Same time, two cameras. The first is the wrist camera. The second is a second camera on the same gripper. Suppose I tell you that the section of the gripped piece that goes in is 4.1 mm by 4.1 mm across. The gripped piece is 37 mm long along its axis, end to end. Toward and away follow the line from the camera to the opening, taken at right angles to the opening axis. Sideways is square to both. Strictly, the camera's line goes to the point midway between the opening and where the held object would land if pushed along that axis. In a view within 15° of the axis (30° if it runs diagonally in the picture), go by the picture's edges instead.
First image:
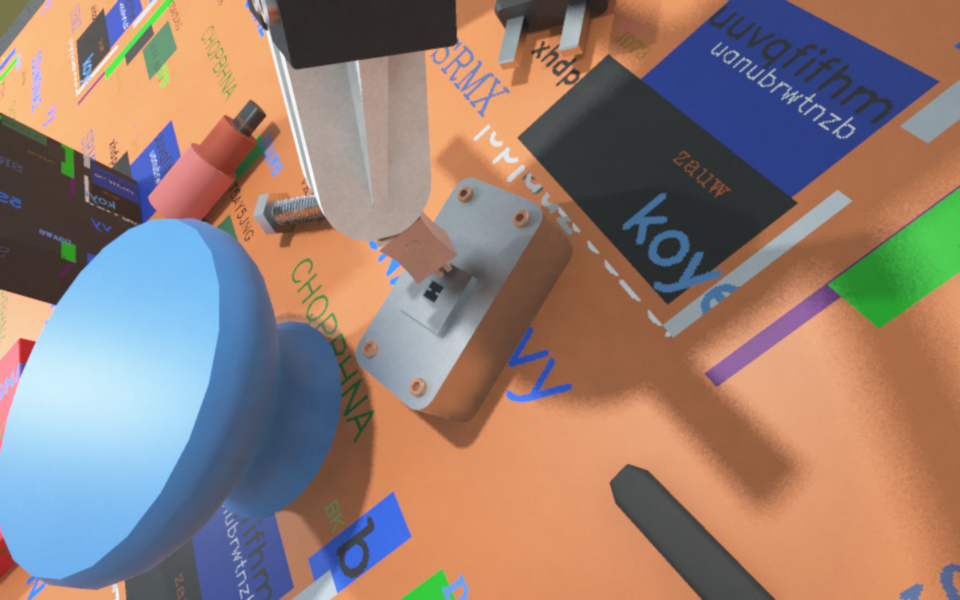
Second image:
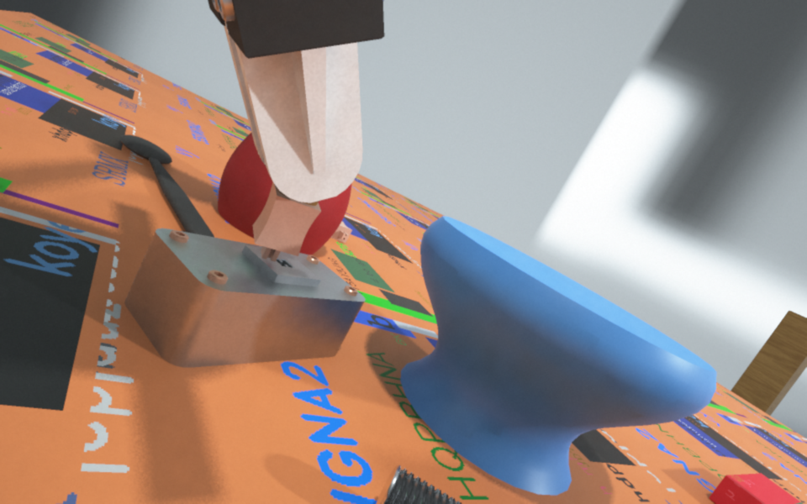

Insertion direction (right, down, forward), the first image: [0.50, 0.33, 0.80]

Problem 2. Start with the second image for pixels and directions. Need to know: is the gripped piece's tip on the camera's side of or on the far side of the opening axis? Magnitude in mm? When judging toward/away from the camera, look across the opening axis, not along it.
4.3 mm to the camera's side

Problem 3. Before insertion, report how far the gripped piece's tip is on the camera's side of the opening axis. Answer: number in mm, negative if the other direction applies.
4.3
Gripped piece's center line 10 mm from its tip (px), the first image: (421,247)
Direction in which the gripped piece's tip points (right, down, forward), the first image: [0.51, 0.49, 0.71]
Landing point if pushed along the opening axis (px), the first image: (446,270)
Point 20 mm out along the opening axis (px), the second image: (313,203)

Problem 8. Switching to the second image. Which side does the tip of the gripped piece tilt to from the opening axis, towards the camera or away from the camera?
Away

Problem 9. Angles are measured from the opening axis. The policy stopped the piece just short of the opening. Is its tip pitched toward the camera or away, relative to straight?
Its tip is pitched away from the camera.
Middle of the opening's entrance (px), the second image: (283,262)
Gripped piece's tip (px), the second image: (267,256)
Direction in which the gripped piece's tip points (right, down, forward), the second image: [-0.48, 0.80, 0.35]
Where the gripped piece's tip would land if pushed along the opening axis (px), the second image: (266,259)

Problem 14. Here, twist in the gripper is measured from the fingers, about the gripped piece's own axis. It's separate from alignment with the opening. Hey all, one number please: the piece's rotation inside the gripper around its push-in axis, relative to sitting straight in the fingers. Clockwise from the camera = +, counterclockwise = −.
9°
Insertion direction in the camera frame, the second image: [-0.47, 0.87, 0.17]
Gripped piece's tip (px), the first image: (444,268)
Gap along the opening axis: 1.1 mm

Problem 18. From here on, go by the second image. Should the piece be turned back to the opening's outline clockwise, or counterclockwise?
counterclockwise

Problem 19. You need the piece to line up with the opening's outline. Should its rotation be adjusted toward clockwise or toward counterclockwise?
It should be adjusted toward counterclockwise.
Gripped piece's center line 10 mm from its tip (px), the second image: (281,227)
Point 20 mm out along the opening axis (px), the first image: (384,262)
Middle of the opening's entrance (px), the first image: (432,291)
